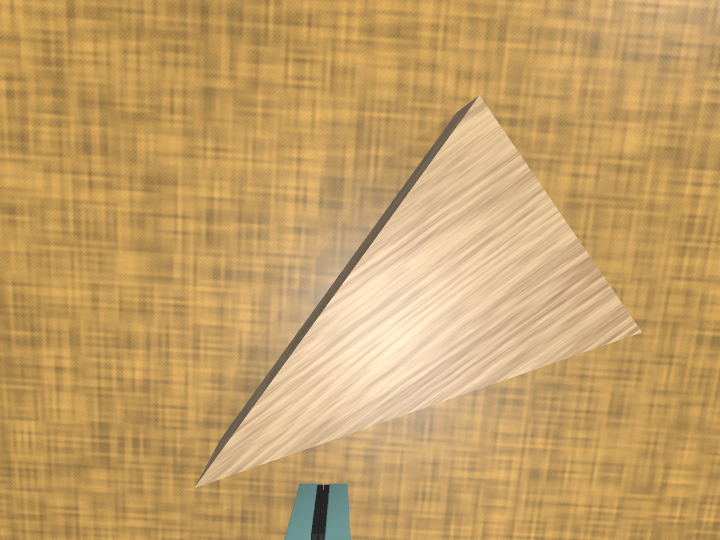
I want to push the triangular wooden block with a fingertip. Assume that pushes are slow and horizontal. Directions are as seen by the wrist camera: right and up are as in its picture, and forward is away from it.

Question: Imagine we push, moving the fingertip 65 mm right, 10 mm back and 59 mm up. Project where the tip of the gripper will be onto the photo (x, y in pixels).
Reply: (542, 315)

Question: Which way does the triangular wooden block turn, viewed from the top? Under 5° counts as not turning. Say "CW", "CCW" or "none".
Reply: CCW

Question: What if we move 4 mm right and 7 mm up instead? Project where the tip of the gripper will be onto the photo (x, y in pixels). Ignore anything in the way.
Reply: (335, 479)
